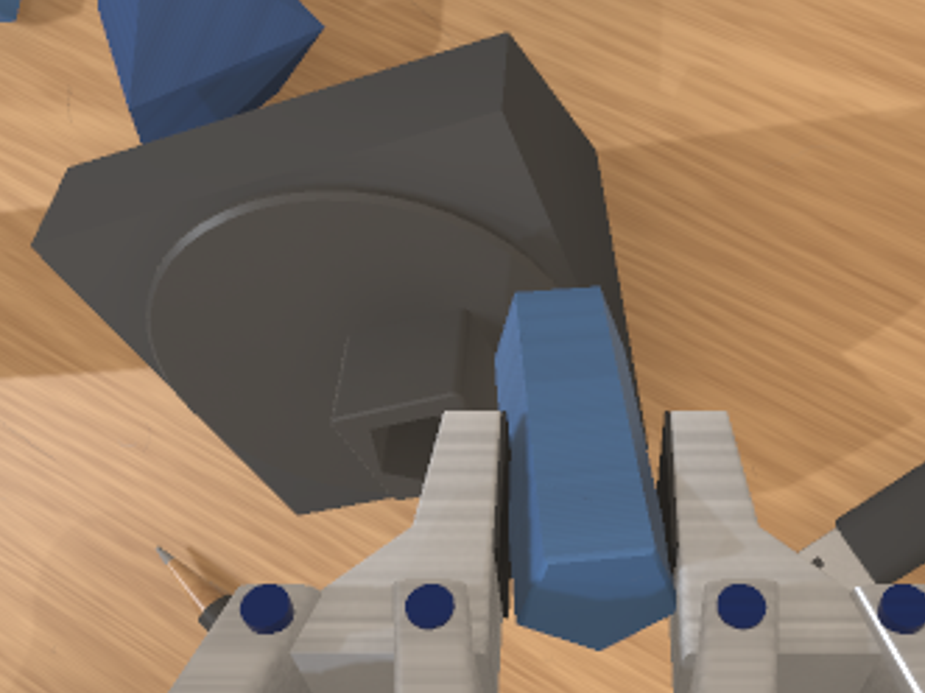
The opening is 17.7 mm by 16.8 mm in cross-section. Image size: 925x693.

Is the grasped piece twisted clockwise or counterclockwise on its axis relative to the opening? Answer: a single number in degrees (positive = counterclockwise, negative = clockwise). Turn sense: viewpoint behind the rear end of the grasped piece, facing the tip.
-18
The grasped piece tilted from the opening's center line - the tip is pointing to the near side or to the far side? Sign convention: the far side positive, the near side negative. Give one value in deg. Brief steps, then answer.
If it were straight, the grasped piece would be seen about 46° from end-on
It's seen about 37° from end-on
Its rear end leans 46 - 37 = 9° to the near side, so its tip points to the far side
So: 9
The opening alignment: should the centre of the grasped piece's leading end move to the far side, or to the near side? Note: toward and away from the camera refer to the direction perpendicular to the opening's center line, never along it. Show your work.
Tip at [558, 334], opening at [424, 452]
Gap along the axis ≈ 2.9 mm
Pushed straight in, it lands at [559, 318]
Its miss has a component of 144.0 px to the near side
Scale that way ≈ 4.57 px/mm
Offset = 144.0 / 4.57 = 31.5 mm
So: far side
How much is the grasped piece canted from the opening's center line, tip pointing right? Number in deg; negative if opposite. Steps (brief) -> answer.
Tip at [558, 334]
30 mm back along its center line: [584, 500]
If it were straight, that would be at [554, 526]
The difference has a component of 25.3 px right
At about 8.95 px/mm, that's 25.3 / 8.95 = 2.8 mm
Its rear end leans asin(2.8 / 30) = 5° that way, so its tip points left
So: -5
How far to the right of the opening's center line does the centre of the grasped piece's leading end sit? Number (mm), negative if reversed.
17.6
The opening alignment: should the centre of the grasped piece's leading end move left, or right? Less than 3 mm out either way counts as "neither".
left
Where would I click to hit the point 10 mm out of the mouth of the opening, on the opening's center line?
[417, 504]
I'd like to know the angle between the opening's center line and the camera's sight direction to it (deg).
53°
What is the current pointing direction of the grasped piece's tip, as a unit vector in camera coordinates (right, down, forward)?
[-0.11, -0.72, 0.69]
